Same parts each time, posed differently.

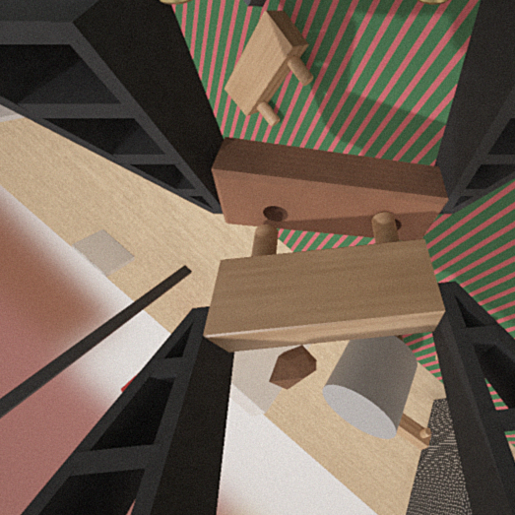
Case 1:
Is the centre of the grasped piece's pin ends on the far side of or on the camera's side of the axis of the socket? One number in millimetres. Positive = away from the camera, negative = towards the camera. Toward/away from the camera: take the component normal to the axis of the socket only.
+0.3
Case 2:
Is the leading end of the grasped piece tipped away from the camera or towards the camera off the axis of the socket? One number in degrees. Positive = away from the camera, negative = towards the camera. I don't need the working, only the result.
0
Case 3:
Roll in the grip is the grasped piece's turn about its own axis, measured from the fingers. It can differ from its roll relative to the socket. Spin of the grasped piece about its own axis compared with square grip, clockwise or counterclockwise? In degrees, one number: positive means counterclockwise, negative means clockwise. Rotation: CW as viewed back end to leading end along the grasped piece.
0
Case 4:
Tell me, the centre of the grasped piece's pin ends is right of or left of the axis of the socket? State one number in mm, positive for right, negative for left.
-3.2
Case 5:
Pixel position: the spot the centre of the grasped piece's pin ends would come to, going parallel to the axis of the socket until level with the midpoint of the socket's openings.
[325, 220]

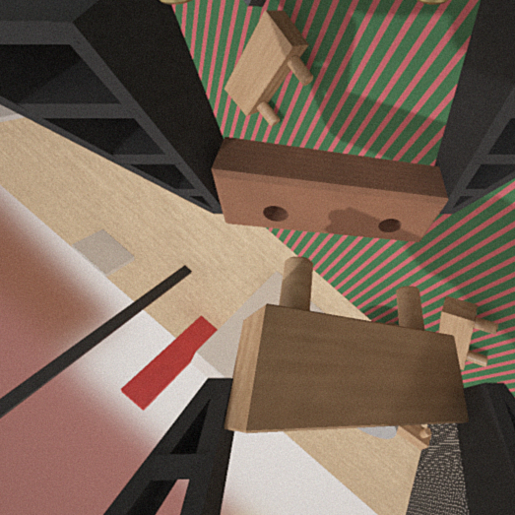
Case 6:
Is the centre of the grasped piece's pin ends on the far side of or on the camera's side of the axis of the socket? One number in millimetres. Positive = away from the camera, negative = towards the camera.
+0.9
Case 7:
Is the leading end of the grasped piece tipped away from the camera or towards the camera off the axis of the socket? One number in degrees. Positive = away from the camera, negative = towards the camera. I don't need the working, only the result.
-5
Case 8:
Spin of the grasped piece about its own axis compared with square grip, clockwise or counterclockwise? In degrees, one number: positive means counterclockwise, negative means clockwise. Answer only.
-23
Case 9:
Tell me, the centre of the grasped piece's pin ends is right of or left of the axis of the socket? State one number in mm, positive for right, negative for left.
+7.8
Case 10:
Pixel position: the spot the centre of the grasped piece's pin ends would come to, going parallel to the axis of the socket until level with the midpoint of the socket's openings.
[357, 221]

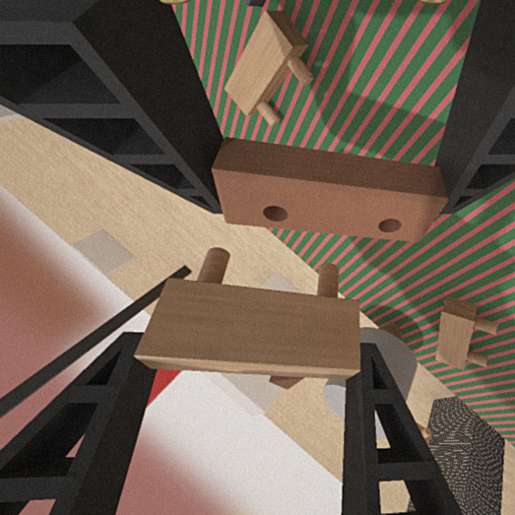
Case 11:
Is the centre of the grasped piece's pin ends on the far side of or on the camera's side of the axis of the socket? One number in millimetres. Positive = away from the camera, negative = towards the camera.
+17.9
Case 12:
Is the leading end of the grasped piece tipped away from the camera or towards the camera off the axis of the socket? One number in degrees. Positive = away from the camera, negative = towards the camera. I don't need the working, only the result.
0
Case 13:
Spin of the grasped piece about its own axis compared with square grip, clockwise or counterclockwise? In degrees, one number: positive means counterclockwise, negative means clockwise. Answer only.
-2
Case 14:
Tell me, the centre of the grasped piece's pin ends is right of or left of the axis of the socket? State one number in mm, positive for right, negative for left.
-18.6
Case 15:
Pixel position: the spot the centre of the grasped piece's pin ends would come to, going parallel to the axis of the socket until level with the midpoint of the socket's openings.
[279, 243]

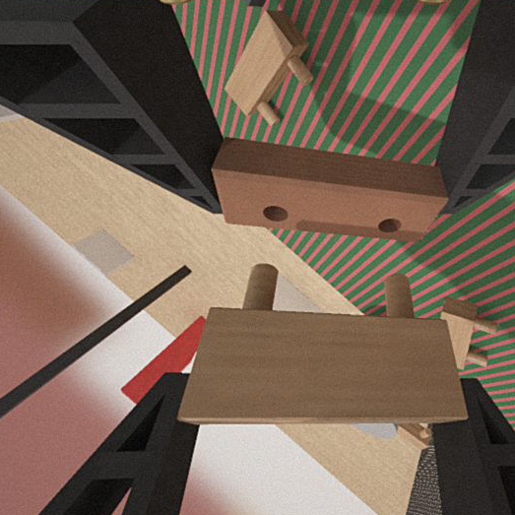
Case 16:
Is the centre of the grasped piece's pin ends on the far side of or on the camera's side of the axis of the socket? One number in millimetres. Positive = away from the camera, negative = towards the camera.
0.0
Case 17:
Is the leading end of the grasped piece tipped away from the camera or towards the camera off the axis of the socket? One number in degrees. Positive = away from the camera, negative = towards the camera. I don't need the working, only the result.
0
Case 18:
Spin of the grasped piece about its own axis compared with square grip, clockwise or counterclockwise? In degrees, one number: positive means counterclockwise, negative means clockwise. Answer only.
0
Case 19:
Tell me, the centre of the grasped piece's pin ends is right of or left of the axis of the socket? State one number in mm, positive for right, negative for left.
0.0
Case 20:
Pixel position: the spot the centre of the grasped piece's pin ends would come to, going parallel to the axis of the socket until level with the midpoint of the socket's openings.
[334, 220]

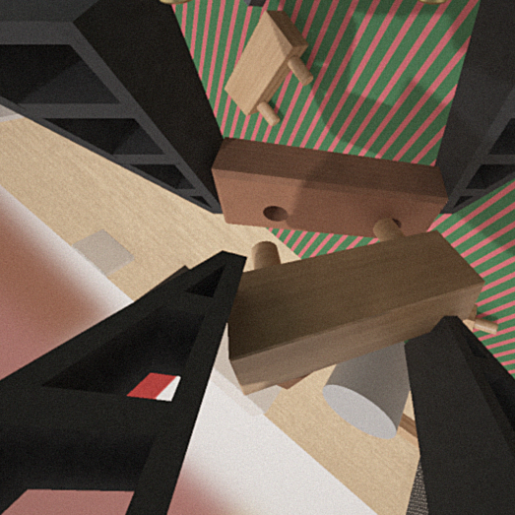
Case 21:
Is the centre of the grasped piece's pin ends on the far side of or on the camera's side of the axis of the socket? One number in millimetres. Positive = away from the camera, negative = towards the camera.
-1.4
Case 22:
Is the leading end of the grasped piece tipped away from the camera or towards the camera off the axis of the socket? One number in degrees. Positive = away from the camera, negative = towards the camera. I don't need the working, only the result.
+15
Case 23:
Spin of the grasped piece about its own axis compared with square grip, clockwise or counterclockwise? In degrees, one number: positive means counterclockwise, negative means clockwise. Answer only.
+24
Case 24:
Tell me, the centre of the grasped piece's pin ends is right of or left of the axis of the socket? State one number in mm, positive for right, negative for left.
-2.1
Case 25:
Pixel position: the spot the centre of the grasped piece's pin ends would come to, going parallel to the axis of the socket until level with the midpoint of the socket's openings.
[328, 217]

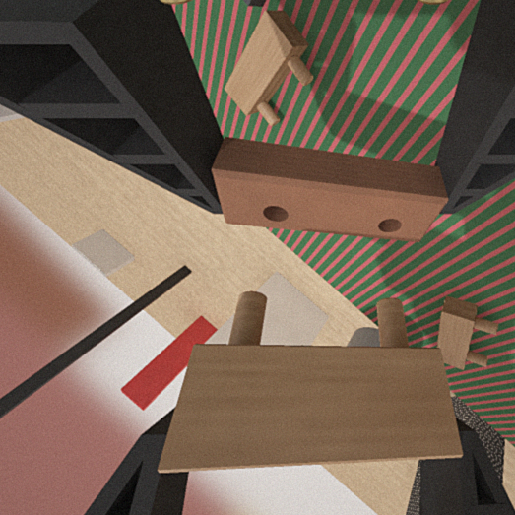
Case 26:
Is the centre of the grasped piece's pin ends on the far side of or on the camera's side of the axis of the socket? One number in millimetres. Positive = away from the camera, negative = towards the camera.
+2.5
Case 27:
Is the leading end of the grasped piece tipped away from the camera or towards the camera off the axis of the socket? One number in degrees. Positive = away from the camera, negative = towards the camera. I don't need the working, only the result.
0
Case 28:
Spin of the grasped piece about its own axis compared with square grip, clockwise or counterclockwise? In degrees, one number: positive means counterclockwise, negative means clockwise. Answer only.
0
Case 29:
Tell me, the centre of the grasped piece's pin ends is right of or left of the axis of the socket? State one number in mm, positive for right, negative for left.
-2.4
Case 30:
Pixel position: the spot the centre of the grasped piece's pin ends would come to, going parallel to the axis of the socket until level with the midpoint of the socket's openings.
[327, 224]
